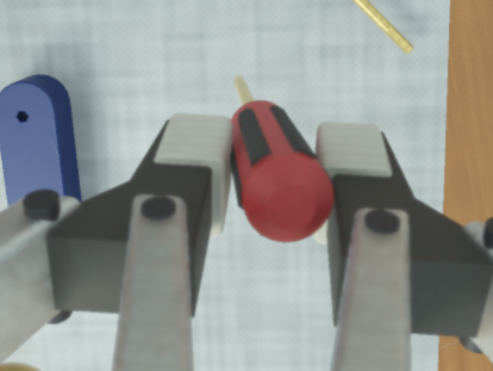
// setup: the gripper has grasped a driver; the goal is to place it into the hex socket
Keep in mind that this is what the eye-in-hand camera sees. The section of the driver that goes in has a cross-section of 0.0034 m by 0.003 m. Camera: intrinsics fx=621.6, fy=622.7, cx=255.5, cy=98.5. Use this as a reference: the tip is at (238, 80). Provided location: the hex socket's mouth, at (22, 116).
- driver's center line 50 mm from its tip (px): (253, 116)
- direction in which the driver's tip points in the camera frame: [-0.09, -0.19, 0.98]
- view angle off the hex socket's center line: 26.2°
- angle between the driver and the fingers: 16.9°
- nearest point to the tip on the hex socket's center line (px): (13, 121)
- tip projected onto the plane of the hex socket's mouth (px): (240, 76)
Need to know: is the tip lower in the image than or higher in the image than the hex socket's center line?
higher
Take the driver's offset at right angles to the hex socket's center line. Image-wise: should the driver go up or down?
Down
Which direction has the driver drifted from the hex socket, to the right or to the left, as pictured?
It has drifted to the right.
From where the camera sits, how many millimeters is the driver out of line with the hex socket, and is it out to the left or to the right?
69.1 mm, to the right
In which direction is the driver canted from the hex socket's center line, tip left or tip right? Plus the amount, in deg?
left, 7.6°
